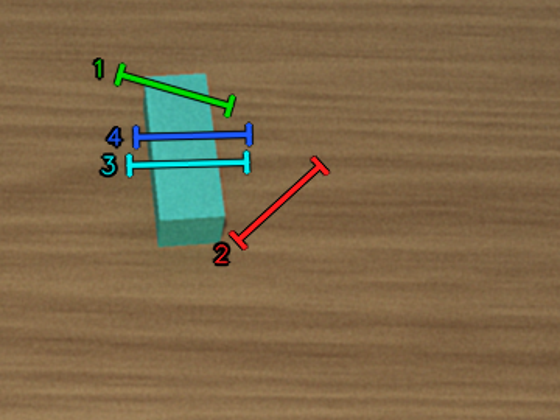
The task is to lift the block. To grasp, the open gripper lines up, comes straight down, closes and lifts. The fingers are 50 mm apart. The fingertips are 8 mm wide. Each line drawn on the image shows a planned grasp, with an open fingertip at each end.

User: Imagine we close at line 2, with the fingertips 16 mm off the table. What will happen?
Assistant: The fingers miss it, and close on air.
